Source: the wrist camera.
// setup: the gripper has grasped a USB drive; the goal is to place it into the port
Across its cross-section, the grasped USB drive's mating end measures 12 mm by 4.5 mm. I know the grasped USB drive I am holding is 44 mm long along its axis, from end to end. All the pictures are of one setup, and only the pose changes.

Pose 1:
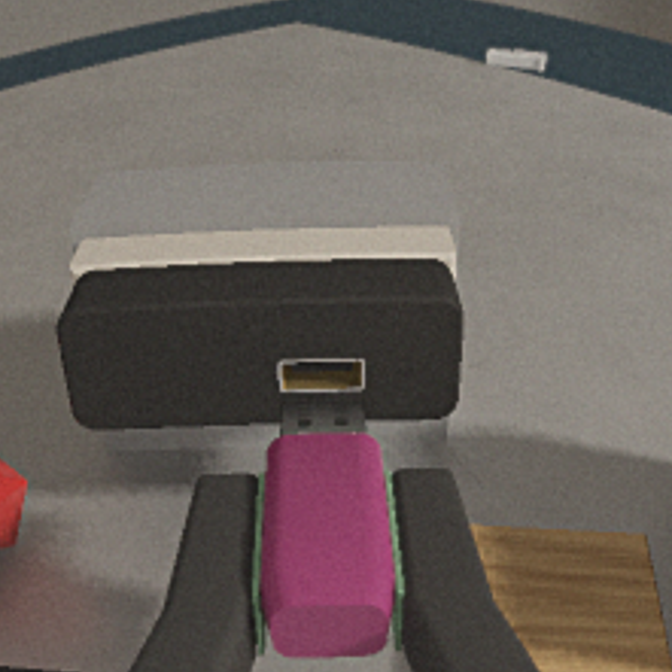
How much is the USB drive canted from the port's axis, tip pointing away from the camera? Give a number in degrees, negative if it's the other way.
0

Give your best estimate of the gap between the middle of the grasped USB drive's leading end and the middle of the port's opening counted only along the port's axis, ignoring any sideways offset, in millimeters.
10.7 mm

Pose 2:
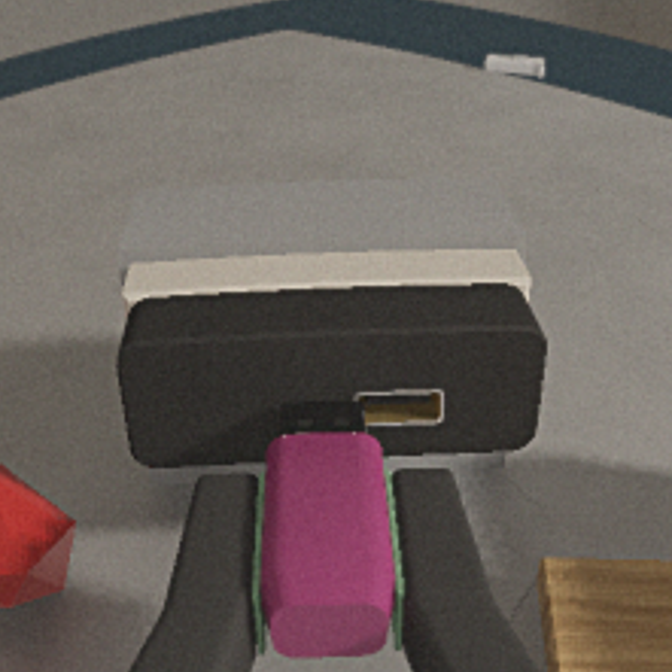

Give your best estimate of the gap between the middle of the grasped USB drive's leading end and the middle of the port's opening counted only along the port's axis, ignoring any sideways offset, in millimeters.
1.0 mm

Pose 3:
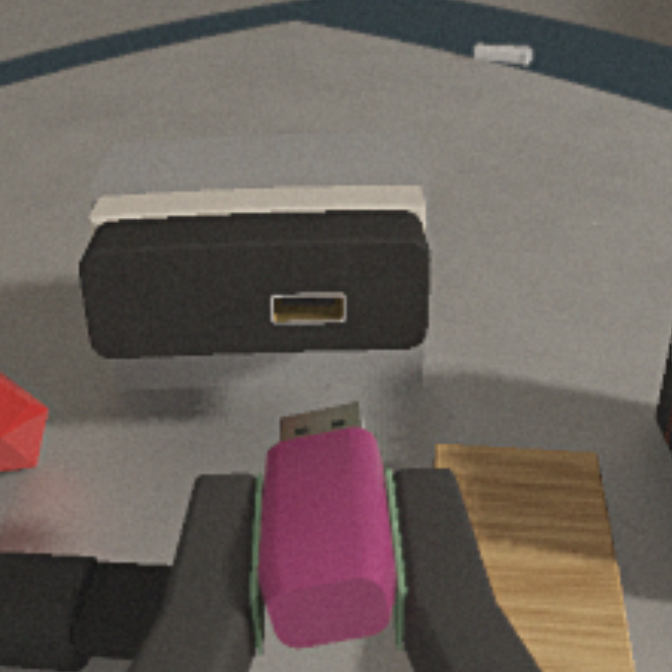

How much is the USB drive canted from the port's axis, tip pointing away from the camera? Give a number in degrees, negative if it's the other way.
5

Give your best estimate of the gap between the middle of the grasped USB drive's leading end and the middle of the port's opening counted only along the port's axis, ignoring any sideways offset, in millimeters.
37.0 mm

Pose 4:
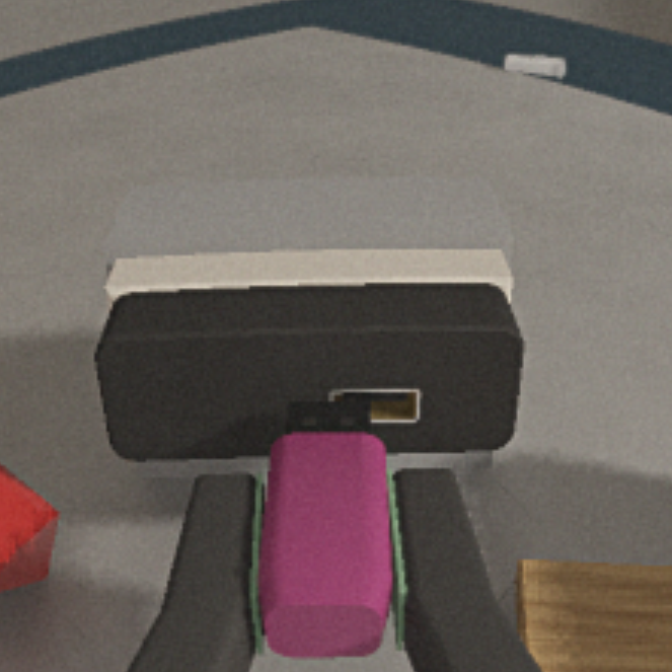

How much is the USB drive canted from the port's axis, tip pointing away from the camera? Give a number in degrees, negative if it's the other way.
0

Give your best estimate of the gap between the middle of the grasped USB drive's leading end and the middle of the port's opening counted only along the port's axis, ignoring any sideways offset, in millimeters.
2.0 mm

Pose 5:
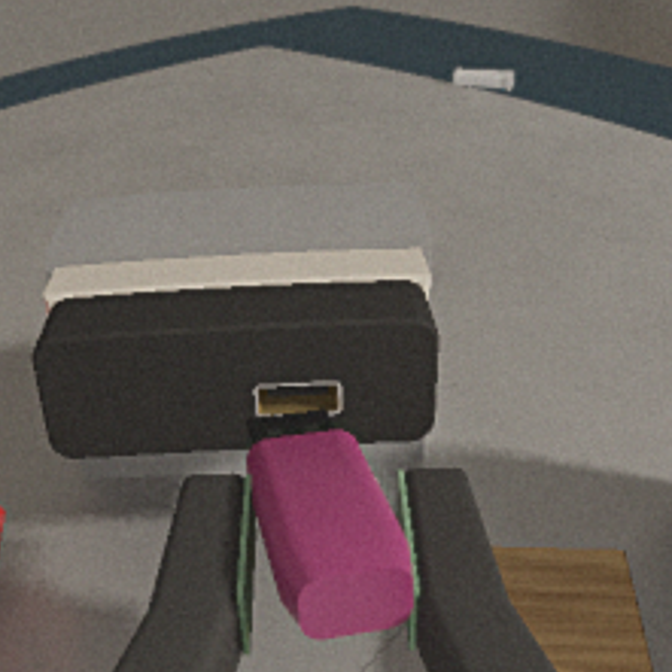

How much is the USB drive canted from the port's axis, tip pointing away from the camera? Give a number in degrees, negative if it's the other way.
6

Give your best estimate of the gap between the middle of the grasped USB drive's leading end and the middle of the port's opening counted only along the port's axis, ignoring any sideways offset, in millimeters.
8.8 mm

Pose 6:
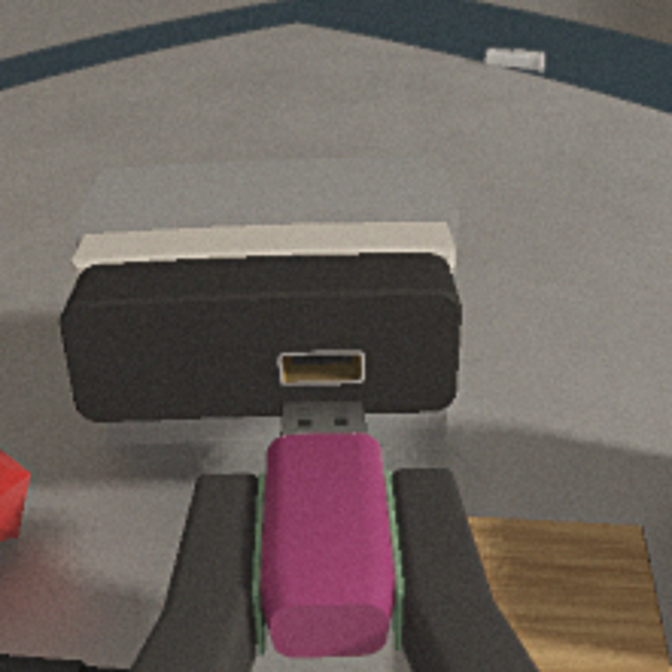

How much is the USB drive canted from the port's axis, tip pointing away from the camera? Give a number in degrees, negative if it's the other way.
0

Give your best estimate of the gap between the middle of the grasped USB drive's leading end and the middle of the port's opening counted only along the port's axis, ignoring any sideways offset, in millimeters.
13.0 mm
